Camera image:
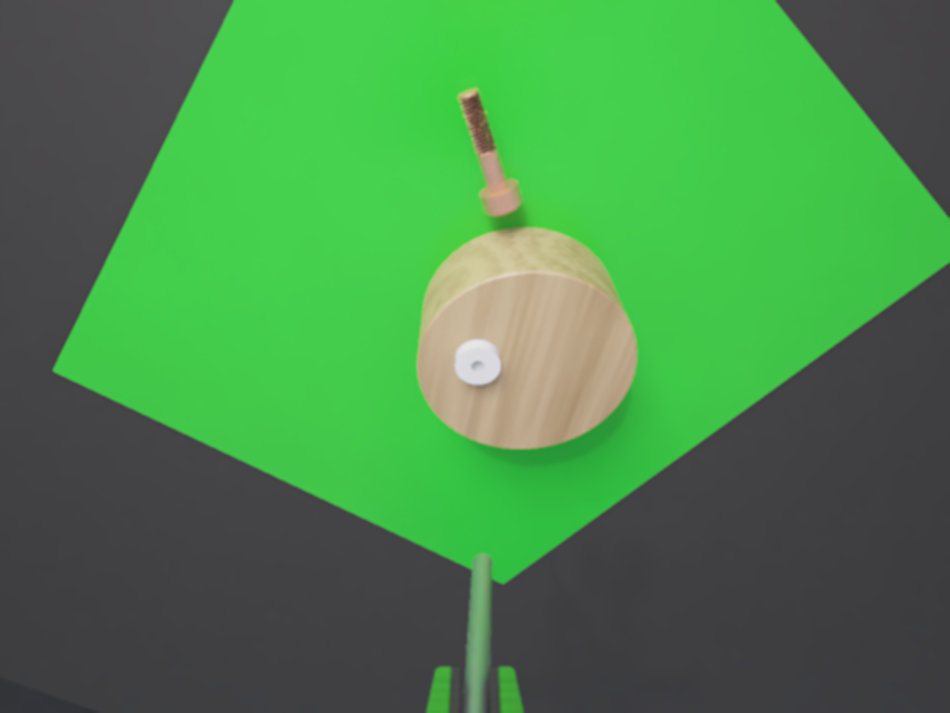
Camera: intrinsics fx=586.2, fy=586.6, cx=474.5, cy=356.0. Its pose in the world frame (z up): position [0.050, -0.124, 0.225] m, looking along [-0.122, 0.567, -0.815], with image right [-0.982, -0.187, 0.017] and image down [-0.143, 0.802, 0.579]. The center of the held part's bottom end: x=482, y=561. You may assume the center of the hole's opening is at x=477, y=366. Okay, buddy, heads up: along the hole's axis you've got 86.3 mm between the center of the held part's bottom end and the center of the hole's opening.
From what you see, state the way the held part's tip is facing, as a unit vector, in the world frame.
[-0.10, 0.23, -0.97]

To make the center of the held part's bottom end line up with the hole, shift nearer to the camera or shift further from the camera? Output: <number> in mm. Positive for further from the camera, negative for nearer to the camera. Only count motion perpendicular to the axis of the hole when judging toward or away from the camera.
0.1

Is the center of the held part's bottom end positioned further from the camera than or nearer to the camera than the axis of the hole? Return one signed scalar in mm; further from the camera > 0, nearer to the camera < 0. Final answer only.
-0.1

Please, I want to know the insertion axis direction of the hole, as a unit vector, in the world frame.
[0.00, 0.00, -1.00]

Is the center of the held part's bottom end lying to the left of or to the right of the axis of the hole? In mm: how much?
left, 0.5 mm

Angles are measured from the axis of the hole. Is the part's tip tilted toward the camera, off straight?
No.

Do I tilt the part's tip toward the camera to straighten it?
Yes.

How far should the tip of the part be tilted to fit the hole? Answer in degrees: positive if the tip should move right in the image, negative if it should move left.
-2.9°

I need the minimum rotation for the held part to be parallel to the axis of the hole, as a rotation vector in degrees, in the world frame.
[-13, -6, 0]

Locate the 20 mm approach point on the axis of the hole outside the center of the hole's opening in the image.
x=479, y=399

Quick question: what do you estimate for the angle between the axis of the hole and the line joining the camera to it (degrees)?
36.4 degrees

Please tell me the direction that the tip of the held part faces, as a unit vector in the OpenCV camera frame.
[0.04, -0.36, 0.93]

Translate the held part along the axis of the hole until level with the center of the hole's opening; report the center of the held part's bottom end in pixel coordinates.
x=476, y=366

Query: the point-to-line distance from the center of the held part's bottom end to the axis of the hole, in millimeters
0.6 mm
